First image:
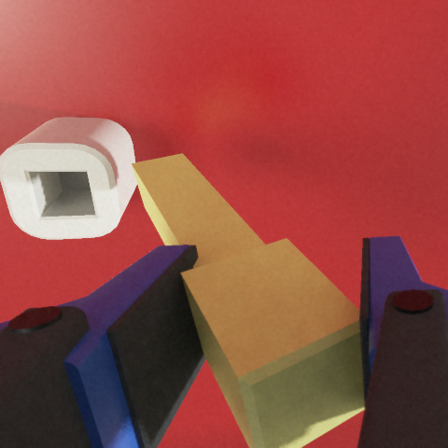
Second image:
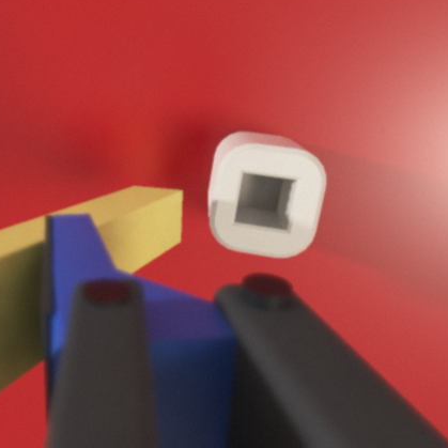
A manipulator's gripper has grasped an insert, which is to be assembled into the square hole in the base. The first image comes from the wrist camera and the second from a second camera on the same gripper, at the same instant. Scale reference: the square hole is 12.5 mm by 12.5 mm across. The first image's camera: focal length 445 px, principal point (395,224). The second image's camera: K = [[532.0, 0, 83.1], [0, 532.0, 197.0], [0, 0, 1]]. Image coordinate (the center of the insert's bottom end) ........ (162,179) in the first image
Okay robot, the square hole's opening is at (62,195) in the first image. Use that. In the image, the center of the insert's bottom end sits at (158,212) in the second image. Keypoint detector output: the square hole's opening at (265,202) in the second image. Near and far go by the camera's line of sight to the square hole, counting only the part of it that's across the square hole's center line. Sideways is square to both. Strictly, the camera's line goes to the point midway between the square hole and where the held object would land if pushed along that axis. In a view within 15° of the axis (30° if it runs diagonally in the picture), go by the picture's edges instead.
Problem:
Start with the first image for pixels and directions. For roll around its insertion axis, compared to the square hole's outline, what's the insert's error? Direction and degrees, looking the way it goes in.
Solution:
Counterclockwise 7°
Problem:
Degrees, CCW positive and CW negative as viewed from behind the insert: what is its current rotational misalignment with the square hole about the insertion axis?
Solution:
7°
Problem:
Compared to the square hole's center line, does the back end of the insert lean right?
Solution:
Yes
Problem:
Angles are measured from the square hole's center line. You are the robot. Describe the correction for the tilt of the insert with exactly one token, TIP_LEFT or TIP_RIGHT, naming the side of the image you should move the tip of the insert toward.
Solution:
TIP_RIGHT
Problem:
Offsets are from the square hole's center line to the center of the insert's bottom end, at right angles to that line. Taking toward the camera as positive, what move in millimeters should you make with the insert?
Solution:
-18 mm
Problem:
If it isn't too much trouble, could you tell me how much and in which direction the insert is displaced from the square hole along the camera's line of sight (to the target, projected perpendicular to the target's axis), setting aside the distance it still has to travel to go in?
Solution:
18 mm toward the camera
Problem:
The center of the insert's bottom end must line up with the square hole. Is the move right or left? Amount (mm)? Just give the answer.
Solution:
18 mm left
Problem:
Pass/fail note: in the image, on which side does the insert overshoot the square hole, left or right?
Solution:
Right
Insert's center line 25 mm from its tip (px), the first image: (188,215)
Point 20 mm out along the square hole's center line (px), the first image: (34,229)
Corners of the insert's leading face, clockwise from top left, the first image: (135,164), (179,156), (188,192), (146,202)
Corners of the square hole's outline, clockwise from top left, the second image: (243,172), (298,180), (287,231), (234,223)
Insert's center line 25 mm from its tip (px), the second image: (110,235)
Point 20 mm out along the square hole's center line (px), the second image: (276,224)
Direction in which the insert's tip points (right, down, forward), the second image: [0.50, -0.16, 0.85]
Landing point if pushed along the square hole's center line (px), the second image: (159,208)
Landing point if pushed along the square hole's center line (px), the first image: (164,174)
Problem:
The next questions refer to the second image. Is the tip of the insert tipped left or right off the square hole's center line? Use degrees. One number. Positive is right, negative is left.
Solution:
18
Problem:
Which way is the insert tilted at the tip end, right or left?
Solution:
Right
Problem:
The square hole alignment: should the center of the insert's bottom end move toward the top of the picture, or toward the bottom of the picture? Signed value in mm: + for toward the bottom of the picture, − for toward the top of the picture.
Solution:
-3
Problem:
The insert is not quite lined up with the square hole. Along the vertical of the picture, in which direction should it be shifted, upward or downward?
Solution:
Upward
